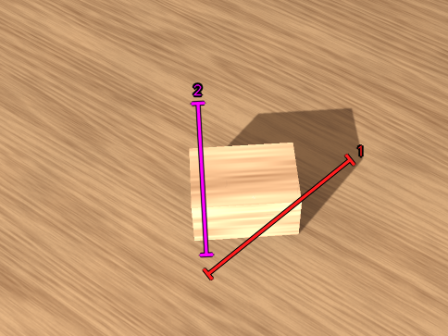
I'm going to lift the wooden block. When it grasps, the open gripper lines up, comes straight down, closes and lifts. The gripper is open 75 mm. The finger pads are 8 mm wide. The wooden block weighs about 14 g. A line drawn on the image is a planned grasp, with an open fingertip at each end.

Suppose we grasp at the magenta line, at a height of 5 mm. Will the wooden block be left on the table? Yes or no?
No
